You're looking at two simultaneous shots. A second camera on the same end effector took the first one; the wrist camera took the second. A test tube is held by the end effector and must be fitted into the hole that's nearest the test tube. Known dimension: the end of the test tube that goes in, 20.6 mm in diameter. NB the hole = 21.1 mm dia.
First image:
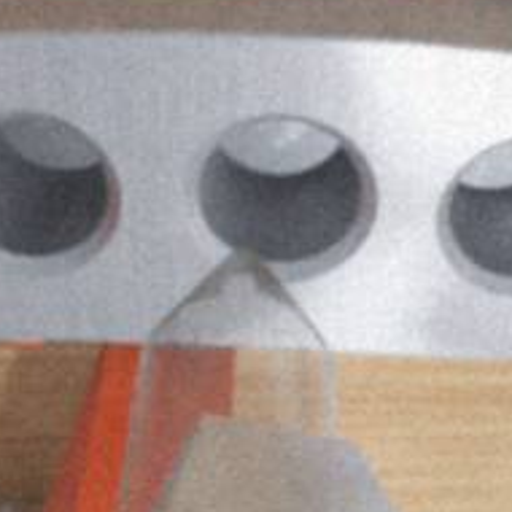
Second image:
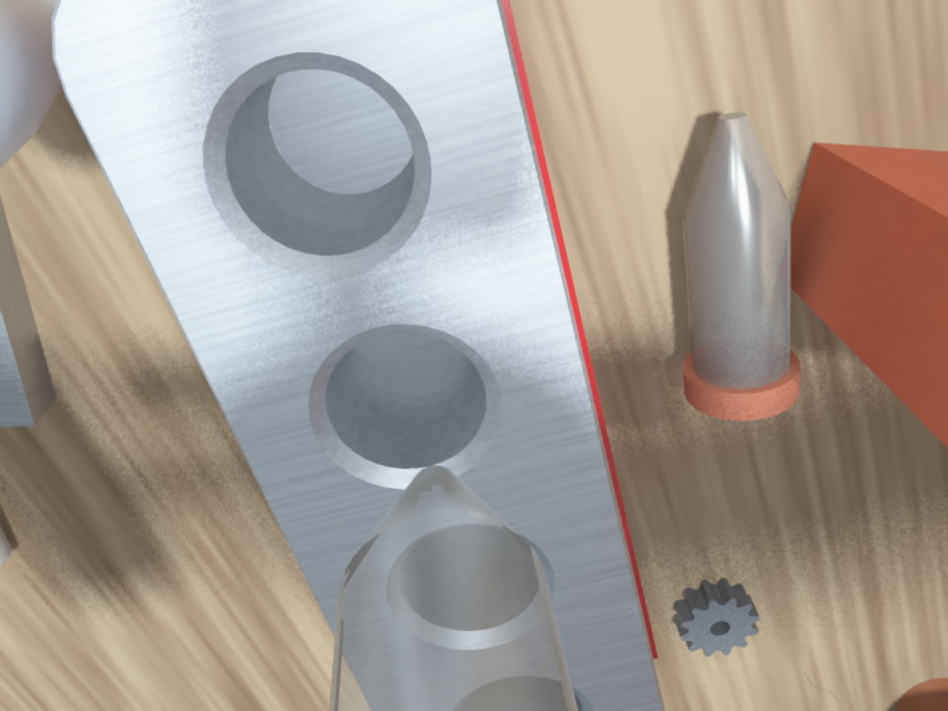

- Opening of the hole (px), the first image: (279, 202)
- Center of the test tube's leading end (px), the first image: (243, 267)
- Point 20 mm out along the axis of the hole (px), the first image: (280, 293)
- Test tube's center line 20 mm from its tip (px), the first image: (236, 381)
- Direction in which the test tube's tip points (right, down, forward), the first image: [0.06, -0.77, 0.63]
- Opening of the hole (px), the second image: (405, 411)
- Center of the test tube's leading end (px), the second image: (435, 483)
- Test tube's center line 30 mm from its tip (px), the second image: (451, 694)
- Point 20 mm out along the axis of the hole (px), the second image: (398, 510)
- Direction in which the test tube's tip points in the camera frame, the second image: [-0.09, -0.46, 0.88]
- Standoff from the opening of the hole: 11.0 mm
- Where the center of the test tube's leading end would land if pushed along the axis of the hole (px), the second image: (435, 432)
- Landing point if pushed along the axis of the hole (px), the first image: (245, 219)
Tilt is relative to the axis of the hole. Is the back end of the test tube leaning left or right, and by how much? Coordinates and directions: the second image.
Right, 3.0°
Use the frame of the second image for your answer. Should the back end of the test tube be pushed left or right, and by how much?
Left, 3.0°
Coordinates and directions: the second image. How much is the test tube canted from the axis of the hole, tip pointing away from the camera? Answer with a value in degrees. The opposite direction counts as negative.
0.4
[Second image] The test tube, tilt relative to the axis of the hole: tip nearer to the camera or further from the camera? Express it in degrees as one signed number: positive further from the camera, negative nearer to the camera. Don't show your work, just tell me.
0.4
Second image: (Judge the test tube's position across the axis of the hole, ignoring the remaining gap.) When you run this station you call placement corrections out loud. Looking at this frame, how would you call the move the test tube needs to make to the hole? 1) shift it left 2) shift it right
1
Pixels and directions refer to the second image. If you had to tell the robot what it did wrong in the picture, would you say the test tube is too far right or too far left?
I'd say it's too far right.
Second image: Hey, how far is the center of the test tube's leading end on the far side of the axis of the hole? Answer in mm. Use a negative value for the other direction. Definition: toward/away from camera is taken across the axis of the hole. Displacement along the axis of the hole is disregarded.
3.1
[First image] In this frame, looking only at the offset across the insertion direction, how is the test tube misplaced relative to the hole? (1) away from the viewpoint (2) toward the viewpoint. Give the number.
1
